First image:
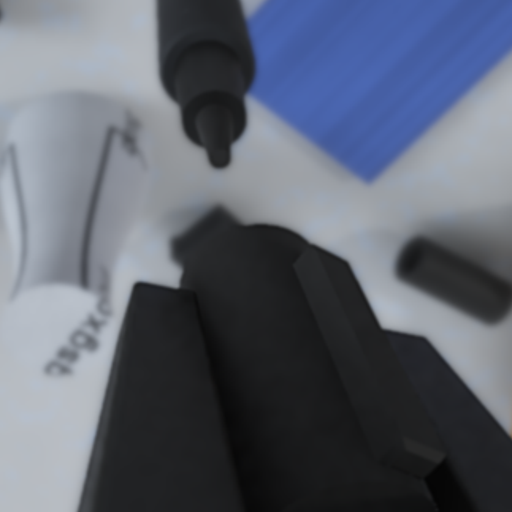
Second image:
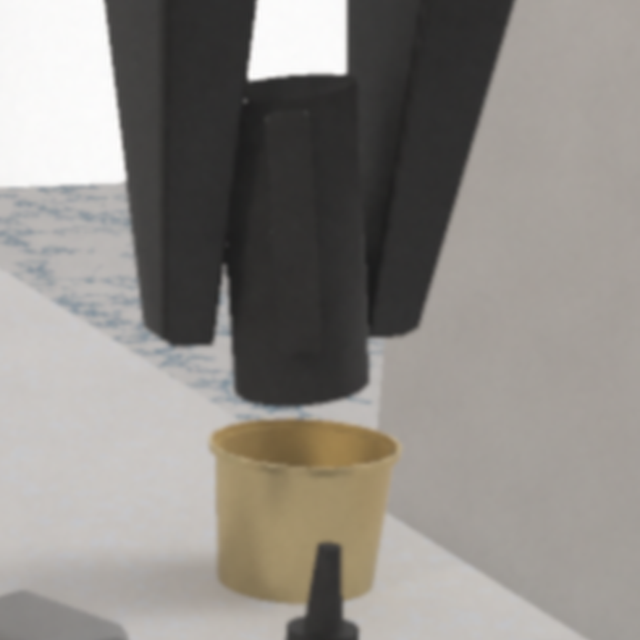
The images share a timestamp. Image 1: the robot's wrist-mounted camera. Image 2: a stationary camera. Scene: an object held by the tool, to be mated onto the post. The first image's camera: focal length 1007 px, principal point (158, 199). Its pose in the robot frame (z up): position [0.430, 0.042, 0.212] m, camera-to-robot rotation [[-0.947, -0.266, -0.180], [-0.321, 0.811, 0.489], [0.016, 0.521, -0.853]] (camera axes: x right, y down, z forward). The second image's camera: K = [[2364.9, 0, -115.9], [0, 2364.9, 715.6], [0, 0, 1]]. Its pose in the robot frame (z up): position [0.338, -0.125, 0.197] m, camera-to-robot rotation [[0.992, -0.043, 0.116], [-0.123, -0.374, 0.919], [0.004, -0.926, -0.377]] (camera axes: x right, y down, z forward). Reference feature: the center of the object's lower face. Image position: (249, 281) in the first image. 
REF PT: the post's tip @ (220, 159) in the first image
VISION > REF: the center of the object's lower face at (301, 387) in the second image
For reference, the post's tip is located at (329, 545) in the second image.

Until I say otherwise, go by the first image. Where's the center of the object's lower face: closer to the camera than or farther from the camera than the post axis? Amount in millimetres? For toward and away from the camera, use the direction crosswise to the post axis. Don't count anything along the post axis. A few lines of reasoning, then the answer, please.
The first image: leading end at (249, 281), post at (220, 159)
The second image: leading end at (301, 387), post at (329, 545)
Let g be the gap along the axis, d the offset away from the first image's camera, and s the offset to the right in the first image
s ≈ 1.0 mm
In the first image it looks 10.9 mm out along the axis: 0.49 g + 0.87 d - 0.01 s = 10.9
In the second image it looks 14.7 mm out along the axis: 0.95 g + 0.21 d - 0.22 s = 14.7
Solving: g = 14.8 mm, d = 4.2 mm
Answer: Farther, 4.2 mm
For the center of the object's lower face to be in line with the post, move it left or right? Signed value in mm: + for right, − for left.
-1.0
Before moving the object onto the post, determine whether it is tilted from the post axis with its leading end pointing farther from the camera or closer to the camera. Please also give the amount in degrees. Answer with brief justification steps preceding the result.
Leading end at (249, 281)
20 mm back along its center line: (310, 453)
If it were straight, that would be at (275, 449)
The difference has a component of 10.4 px farther from the camera
At about 10.13 px/mm, that's 10.4 / 10.13 = 1.0 mm
Its rear end leans asin(1.0 / 20) = 3° that way, so its leading end points closer to the camera
Answer: Closer, 3°
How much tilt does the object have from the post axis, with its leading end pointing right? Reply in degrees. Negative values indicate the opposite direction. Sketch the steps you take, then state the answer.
Leading end at (249, 281)
20 mm back along its center line: (310, 453)
If it were straight, that would be at (275, 449)
The difference has a component of 34.2 px right
At about 14.24 px/mm, that's 34.2 / 14.24 = 2.4 mm
Its rear end leans asin(2.4 / 20) = 7° that way, so its leading end points left
Answer: -7
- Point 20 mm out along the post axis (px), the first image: (236, 280)
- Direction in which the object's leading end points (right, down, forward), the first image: [-0.14, -0.54, 0.83]
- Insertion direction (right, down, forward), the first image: [-0.02, -0.52, 0.85]
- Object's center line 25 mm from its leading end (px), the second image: (287, 122)
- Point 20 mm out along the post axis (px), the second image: (345, 340)
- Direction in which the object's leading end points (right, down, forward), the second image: [0.12, 0.91, 0.40]
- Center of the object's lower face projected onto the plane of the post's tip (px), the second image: (291, 536)
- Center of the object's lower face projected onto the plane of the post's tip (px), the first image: (235, 194)
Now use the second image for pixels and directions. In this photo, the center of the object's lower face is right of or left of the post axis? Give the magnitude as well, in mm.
Left, 3.7 mm
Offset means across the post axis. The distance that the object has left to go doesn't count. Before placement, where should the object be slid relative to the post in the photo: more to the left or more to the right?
It should be slid more to the right.
